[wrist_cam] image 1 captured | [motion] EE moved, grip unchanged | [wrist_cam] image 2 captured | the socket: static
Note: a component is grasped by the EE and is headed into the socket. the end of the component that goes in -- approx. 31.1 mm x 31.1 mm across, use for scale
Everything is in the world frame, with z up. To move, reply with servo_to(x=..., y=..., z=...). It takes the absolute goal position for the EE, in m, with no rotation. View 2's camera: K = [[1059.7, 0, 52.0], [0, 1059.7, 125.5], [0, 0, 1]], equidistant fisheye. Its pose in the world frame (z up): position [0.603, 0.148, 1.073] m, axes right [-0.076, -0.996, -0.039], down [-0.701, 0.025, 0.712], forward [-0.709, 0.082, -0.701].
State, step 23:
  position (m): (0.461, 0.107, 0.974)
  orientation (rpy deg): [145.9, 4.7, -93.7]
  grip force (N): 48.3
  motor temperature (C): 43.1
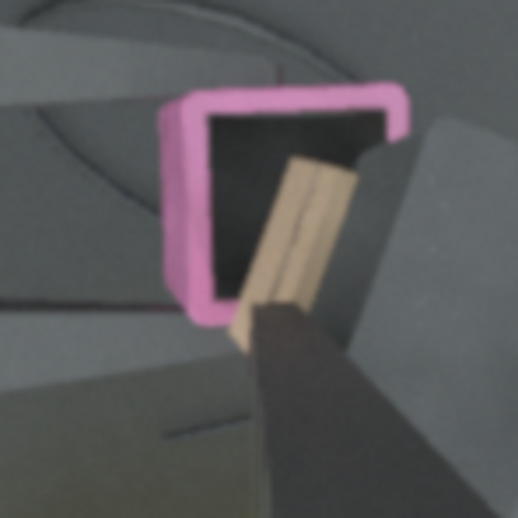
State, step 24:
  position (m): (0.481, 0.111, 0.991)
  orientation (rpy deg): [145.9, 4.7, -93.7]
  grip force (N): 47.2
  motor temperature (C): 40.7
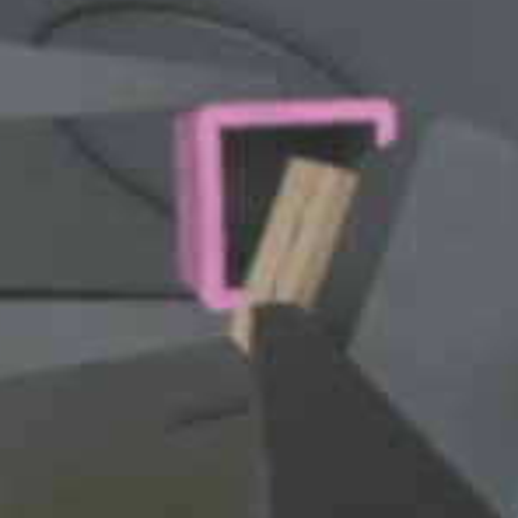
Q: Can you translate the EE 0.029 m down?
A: servo_to(x=0.481, y=0.111, z=0.962)

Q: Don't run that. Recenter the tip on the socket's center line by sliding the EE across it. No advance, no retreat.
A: servo_to(x=0.488, y=0.112, z=0.983)

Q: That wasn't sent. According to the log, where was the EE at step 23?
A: (0.461, 0.107, 0.974)
